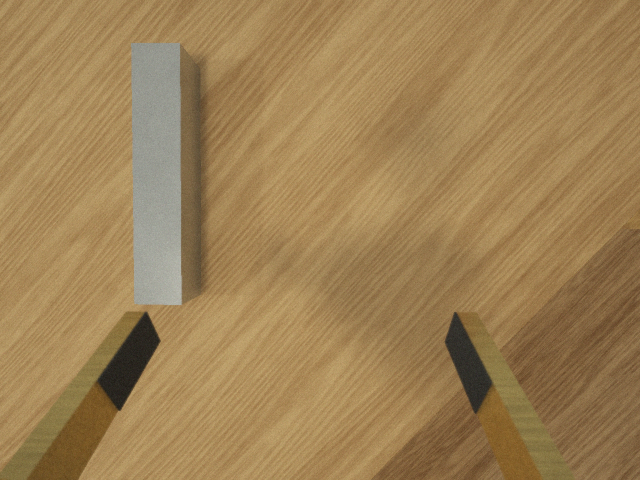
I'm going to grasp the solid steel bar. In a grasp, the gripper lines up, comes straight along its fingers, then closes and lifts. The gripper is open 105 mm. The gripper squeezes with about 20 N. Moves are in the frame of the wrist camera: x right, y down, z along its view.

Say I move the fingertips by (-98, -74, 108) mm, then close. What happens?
It's held firmly, and lifts cleanly.

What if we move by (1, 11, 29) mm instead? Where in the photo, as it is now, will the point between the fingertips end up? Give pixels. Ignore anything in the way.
(306, 331)

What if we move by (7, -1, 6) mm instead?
(318, 318)

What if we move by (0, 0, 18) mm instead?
(303, 314)

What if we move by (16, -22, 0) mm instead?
(345, 265)

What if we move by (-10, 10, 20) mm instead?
(279, 335)

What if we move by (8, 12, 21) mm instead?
(322, 339)

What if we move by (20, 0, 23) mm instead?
(349, 312)
